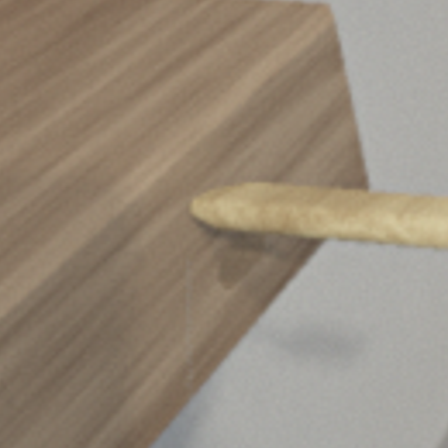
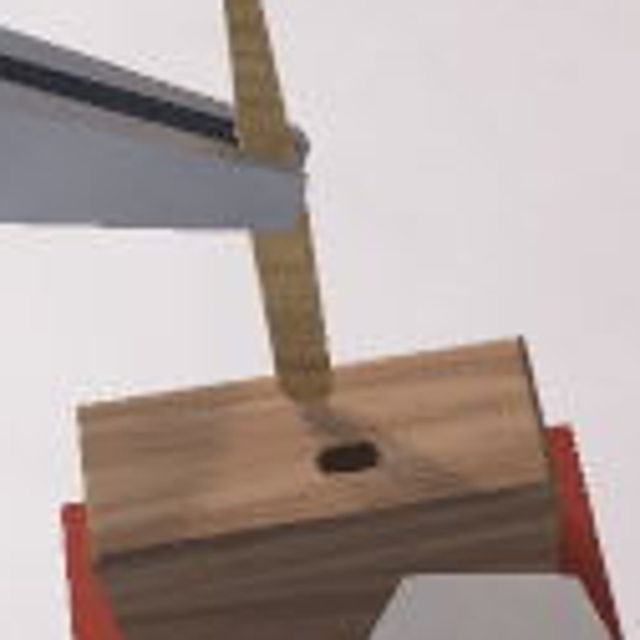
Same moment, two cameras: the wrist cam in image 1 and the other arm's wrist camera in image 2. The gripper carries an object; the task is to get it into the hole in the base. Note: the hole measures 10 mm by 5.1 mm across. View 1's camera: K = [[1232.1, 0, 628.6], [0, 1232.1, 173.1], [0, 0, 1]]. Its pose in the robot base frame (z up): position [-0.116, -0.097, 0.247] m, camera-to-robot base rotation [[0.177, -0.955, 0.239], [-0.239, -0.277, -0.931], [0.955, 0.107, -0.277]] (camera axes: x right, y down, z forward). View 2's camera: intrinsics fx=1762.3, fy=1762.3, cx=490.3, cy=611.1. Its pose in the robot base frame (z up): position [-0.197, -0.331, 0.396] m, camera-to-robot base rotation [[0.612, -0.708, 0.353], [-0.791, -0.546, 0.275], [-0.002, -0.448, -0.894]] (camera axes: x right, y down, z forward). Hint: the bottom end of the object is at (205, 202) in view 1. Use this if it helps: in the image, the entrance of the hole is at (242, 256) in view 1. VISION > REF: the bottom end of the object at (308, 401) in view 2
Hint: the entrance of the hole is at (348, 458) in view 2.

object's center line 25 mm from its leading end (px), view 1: (406, 219)
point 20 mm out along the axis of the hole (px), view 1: (393, 278)
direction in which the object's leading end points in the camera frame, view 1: [-0.95, -0.06, 0.30]
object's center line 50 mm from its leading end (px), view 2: (270, 175)
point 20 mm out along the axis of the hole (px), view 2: (337, 385)
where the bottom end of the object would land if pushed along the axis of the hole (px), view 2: (308, 405)
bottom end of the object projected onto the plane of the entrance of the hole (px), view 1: (198, 202)
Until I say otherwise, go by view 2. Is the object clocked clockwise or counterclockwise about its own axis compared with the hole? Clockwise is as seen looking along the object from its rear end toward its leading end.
clockwise
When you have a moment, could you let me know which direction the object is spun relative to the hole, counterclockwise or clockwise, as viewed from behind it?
Clockwise
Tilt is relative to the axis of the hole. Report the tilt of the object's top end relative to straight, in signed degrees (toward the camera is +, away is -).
-3°
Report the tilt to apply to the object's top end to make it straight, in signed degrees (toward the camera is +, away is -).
+3°
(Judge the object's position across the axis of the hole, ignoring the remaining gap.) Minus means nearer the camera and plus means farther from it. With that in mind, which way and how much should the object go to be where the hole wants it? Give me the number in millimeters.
-10.8 mm
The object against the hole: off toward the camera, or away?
away
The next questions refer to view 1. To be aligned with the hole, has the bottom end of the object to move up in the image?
no
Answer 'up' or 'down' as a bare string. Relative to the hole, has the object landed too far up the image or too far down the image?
up
